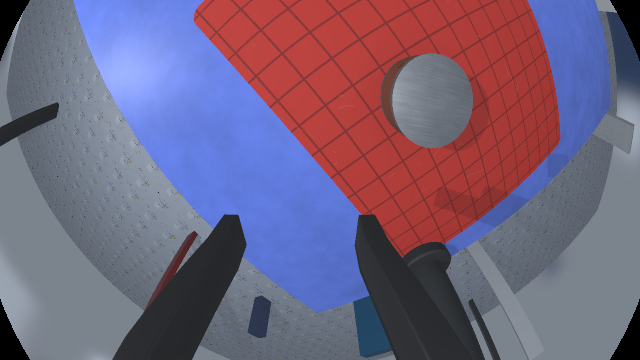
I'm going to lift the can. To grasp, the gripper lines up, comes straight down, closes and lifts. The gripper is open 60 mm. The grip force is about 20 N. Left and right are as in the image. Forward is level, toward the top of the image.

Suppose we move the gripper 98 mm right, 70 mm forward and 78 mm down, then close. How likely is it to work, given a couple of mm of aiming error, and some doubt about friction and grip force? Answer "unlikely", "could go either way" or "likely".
unlikely

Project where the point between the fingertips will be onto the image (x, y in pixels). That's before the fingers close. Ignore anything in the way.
(427, 91)

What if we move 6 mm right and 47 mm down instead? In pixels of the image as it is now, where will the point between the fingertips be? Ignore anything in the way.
(312, 187)

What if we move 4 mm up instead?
(297, 238)

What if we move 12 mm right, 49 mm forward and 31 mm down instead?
(320, 123)

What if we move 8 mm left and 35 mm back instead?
(288, 273)

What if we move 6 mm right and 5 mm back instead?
(309, 239)

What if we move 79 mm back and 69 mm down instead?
(307, 246)

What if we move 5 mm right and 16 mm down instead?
(308, 214)
